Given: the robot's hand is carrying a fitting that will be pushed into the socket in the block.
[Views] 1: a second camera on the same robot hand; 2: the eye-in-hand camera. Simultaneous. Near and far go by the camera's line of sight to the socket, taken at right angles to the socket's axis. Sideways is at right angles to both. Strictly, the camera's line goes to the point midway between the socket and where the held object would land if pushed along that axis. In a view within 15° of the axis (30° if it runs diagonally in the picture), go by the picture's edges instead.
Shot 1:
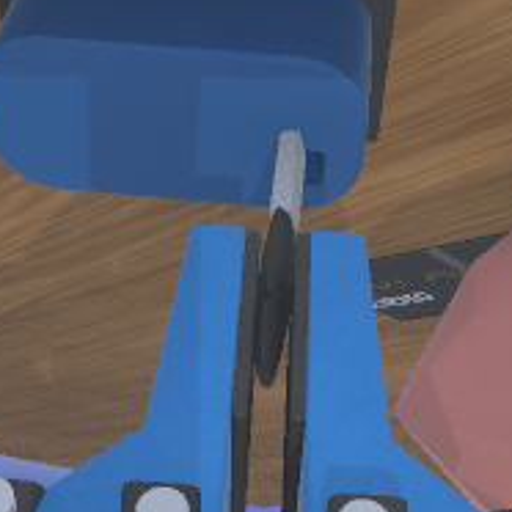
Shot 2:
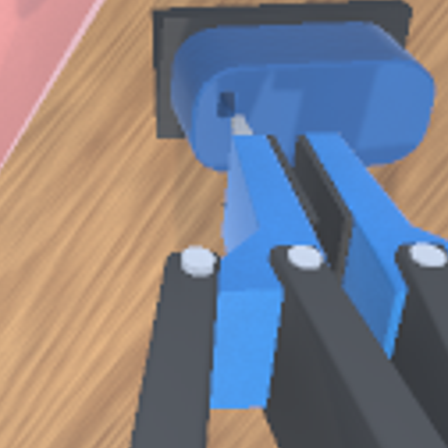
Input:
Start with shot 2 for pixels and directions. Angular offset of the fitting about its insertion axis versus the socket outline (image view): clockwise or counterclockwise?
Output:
counterclockwise
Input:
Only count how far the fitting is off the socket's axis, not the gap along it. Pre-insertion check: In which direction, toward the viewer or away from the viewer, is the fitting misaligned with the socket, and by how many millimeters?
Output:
Away from the viewer, 5.6 mm
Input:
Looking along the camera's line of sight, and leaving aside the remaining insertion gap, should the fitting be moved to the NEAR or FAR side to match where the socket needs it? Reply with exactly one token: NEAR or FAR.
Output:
NEAR
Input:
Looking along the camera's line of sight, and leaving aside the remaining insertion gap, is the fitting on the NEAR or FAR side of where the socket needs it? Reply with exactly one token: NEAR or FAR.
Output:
FAR
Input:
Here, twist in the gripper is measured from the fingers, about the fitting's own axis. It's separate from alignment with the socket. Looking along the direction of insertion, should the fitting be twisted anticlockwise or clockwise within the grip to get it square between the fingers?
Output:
clockwise
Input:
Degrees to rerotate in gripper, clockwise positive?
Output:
+14°
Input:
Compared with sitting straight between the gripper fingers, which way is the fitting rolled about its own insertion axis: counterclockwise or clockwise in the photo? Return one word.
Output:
counterclockwise
